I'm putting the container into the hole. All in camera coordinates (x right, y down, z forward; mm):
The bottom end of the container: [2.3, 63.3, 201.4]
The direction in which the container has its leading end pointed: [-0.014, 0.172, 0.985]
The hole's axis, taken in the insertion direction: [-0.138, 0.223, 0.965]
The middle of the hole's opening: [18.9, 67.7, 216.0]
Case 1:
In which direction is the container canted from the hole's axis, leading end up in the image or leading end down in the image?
Up
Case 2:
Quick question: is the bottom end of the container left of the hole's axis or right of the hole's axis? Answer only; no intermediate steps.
Left
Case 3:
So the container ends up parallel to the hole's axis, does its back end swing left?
No
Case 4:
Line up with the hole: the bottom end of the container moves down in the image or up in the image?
Down
